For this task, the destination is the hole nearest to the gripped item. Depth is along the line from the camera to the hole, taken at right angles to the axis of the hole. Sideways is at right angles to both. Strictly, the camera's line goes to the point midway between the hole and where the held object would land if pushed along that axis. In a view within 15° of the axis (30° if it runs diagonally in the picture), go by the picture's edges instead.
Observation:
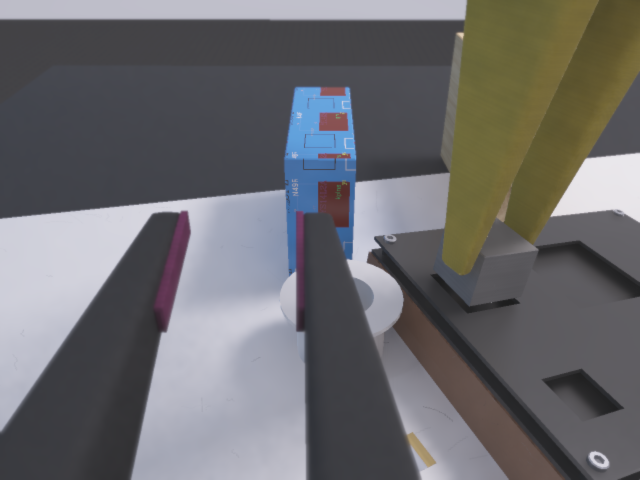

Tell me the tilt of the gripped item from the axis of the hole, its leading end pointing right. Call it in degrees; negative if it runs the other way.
0.1
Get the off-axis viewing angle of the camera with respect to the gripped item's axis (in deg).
58.7°
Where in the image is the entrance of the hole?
(474, 288)
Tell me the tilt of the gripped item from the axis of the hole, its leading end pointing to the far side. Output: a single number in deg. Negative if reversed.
0.0
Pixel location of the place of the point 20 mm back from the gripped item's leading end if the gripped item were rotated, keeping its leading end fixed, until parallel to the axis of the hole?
(488, 244)
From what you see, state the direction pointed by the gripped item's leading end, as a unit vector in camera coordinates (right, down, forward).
[-0.12, 0.86, 0.50]
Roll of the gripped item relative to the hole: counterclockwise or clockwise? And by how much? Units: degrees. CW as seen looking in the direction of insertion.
0.0°
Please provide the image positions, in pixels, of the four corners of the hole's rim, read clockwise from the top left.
(430, 274), (480, 266), (520, 303), (467, 313)
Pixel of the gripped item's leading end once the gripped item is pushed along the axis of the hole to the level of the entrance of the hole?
(474, 288)
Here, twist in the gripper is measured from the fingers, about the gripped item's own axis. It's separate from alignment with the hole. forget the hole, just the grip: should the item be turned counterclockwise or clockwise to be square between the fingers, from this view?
counterclockwise
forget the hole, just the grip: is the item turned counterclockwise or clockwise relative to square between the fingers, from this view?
clockwise
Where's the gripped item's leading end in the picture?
(475, 283)
